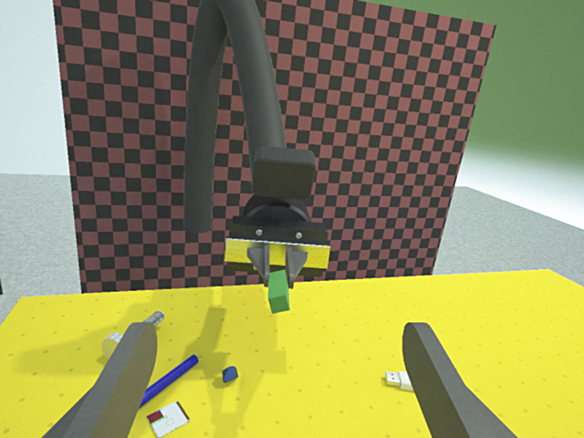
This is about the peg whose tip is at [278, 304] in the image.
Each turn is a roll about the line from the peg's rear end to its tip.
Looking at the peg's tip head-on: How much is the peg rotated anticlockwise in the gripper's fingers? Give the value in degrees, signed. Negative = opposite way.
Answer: +18.3

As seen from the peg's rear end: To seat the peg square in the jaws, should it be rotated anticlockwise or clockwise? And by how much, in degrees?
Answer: 18.3° anticlockwise

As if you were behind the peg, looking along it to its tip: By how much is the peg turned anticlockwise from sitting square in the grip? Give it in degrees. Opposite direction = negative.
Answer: -18.3

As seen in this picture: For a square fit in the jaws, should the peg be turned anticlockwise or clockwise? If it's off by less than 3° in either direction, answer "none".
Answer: clockwise
